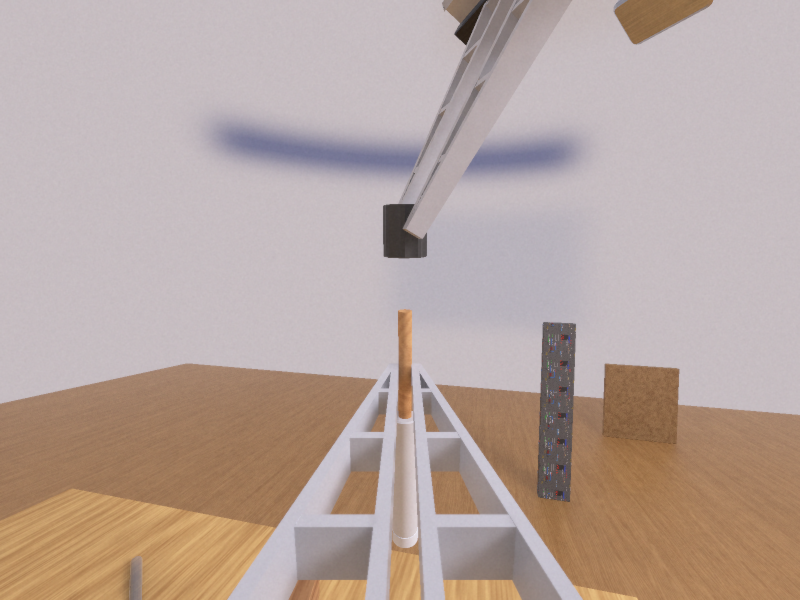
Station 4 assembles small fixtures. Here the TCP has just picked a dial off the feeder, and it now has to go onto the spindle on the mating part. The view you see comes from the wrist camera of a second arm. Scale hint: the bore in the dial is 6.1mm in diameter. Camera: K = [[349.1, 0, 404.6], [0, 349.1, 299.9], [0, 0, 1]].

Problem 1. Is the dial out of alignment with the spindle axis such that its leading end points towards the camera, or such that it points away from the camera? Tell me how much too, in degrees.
0°
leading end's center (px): (405, 256)
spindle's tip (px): (405, 310)
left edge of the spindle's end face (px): (398, 310)
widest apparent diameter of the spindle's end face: 14 px
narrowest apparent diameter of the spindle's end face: 3 px
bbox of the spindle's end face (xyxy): [398, 309, 411, 312]
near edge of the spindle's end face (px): (405, 312)
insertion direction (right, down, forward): [0.00, 0.98, 0.20]
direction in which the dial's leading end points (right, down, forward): [0.00, 0.98, 0.20]
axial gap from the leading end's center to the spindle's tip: 22.4 mm
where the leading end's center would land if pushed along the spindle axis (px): (405, 310)
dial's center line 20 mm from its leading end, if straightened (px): (405, 205)
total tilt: 0°
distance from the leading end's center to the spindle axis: 0.0 mm
